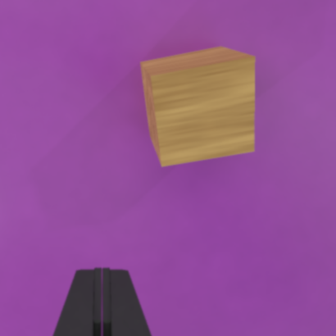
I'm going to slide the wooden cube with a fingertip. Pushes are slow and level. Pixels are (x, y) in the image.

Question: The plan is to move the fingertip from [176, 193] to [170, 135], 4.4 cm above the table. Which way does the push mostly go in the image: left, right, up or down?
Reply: up

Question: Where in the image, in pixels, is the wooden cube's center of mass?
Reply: [192, 103]

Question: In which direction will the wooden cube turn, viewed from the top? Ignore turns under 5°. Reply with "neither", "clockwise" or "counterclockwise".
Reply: clockwise
